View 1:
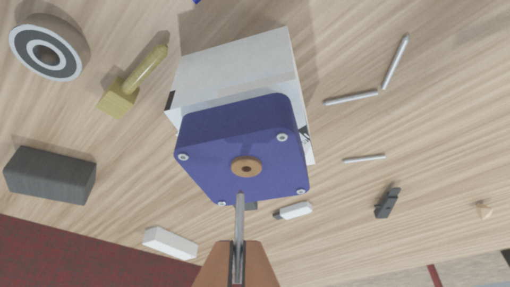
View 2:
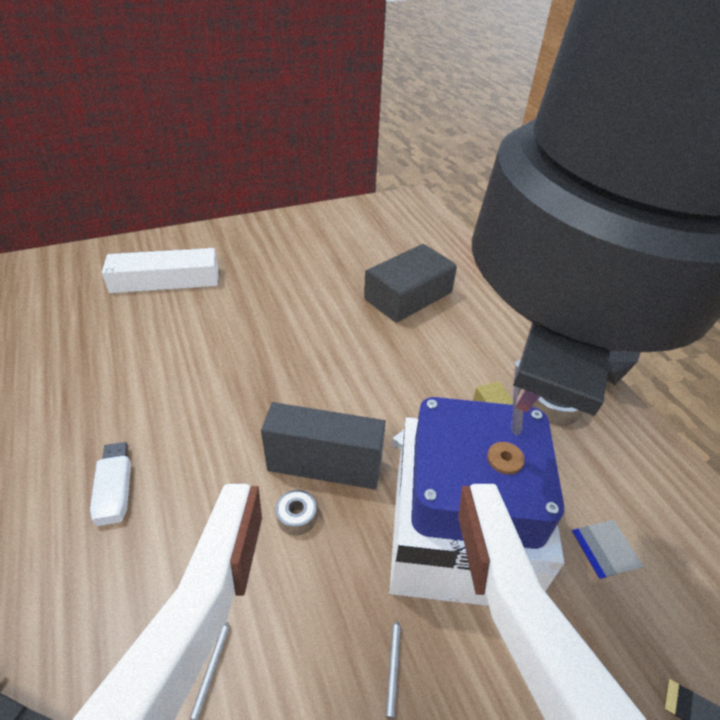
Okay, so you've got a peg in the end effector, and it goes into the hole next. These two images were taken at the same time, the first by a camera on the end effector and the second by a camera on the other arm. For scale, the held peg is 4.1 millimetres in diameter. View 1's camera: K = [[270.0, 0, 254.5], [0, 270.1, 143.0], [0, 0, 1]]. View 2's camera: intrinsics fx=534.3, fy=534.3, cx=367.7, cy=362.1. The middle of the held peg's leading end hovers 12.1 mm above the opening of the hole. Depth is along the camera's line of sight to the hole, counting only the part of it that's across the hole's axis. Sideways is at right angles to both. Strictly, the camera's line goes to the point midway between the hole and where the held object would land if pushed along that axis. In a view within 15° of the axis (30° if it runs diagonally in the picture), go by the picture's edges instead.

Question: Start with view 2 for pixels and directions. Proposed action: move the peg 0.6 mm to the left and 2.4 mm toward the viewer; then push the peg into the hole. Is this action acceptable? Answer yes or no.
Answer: No. Swing the peg's back end 11 degrees to the right, pivoting on its leading end. Then make that move, and push it straight in.
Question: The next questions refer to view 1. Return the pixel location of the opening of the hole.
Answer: (246, 169)
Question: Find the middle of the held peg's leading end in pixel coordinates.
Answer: (240, 189)
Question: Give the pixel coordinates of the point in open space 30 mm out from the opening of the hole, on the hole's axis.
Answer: (244, 227)
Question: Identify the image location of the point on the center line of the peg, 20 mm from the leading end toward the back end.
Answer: (239, 234)
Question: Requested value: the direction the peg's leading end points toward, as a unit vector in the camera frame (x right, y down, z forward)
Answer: [0.01, -0.87, 0.49]
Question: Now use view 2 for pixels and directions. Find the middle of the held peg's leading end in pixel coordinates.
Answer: (516, 434)
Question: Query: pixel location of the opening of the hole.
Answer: (506, 455)
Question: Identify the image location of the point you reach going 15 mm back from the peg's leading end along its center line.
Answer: (517, 408)
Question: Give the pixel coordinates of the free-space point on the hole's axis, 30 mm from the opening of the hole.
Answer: (524, 409)
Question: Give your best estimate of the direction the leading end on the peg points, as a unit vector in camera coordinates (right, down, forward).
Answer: [0.13, 0.76, 0.64]
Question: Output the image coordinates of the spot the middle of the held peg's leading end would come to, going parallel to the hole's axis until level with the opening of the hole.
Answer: (509, 452)
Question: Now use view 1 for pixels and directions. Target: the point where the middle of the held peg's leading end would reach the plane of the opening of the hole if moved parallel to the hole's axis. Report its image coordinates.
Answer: (241, 168)
